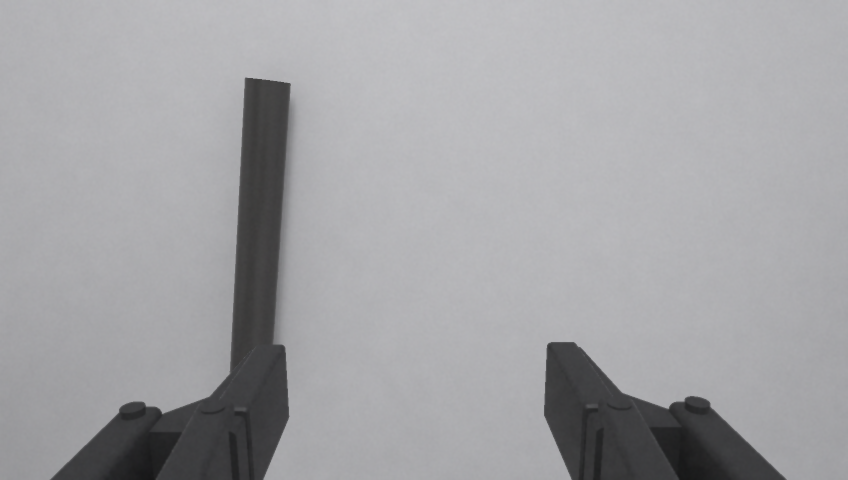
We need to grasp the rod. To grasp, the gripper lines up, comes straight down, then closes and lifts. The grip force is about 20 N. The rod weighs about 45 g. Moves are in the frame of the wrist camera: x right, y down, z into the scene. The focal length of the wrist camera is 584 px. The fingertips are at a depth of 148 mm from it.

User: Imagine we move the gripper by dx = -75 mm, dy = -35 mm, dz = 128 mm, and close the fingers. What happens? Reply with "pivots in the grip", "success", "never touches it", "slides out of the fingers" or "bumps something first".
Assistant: success

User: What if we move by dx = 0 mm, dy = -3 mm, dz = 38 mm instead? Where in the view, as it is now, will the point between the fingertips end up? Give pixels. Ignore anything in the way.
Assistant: [418, 341]

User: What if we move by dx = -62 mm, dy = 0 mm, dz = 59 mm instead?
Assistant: [244, 340]
